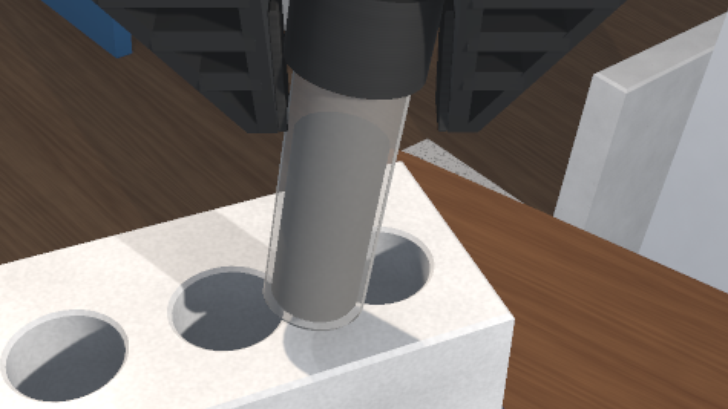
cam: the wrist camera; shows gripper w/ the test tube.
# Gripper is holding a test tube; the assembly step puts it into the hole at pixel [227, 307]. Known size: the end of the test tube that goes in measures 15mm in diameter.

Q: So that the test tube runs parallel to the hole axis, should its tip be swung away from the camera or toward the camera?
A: Away
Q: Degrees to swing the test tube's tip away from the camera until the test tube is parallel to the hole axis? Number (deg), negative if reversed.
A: 5
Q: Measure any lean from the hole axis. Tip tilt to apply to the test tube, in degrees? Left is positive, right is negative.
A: -11°
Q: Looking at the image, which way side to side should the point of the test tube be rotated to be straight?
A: Right
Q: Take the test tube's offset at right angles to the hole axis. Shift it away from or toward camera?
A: Away
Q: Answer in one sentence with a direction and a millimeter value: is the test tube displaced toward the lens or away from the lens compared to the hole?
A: It is displaced 5 mm toward the lens.
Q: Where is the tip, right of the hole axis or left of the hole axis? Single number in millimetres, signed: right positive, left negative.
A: 13
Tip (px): (312, 301)
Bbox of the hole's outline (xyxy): [171, 268, 283, 348]
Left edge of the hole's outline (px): (171, 312)
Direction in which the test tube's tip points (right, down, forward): [-0.20, 0.71, 0.67]
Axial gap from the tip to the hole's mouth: 5 mm
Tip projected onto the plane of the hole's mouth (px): (314, 322)
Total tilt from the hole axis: 12 deg
